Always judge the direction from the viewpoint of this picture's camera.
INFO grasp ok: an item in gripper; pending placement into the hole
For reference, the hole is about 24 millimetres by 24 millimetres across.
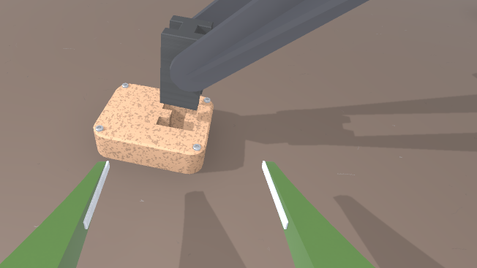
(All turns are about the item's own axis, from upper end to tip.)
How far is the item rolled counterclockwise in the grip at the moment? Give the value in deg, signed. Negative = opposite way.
-14
